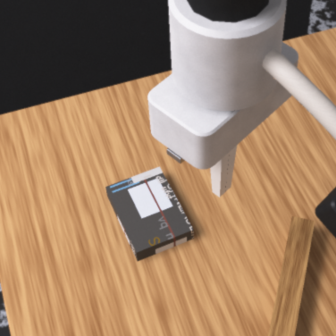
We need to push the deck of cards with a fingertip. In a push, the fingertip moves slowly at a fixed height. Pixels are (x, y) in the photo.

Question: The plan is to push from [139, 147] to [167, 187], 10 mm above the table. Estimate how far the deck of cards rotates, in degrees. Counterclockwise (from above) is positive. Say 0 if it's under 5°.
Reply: -20
